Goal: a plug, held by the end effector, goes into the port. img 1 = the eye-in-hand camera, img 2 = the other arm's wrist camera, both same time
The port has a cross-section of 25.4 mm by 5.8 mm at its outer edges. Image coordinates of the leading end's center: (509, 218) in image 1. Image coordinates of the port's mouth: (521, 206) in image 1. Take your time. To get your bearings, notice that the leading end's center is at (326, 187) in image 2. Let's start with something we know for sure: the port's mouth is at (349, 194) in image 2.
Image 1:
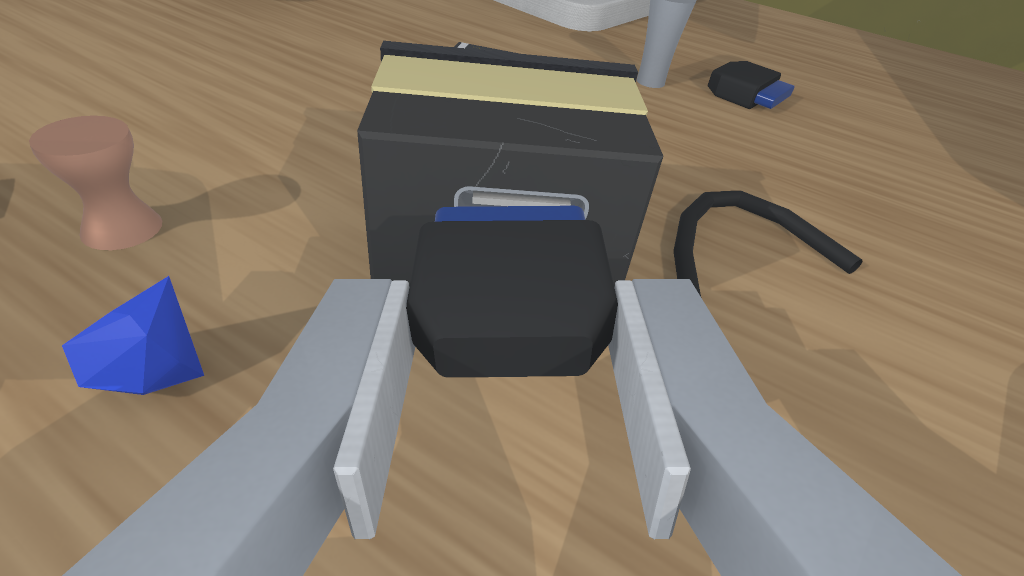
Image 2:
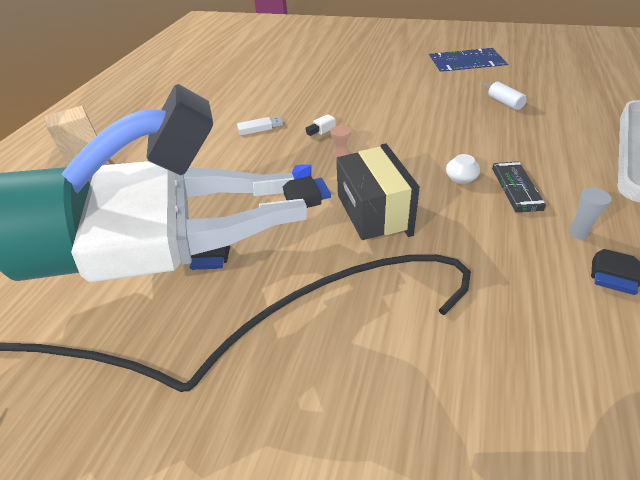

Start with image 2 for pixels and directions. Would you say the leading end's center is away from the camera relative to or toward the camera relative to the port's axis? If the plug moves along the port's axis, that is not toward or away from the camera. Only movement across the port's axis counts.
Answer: Toward
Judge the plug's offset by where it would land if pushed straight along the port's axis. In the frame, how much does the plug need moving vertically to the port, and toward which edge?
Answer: 8.9 mm, toward the bottom edge
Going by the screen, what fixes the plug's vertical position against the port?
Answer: Bring it lower
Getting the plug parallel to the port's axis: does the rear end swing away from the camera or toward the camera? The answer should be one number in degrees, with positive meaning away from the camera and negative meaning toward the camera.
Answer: 0.0
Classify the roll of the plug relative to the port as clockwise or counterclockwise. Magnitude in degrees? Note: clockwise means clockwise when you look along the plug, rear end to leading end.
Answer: Counterclockwise, 5.8°
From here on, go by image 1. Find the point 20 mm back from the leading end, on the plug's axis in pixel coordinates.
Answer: (511, 300)
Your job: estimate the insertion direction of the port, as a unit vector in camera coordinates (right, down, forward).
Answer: [-0.02, -0.67, 0.74]
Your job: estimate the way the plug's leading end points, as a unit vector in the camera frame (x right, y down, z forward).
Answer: [-0.02, -0.67, 0.74]
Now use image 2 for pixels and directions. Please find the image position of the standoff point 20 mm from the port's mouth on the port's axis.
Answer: (324, 200)
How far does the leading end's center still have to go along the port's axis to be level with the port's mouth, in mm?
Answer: 16.8 mm
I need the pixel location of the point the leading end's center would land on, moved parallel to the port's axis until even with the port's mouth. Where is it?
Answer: (347, 182)
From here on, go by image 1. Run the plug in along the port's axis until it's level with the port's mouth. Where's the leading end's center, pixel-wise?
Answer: (508, 166)
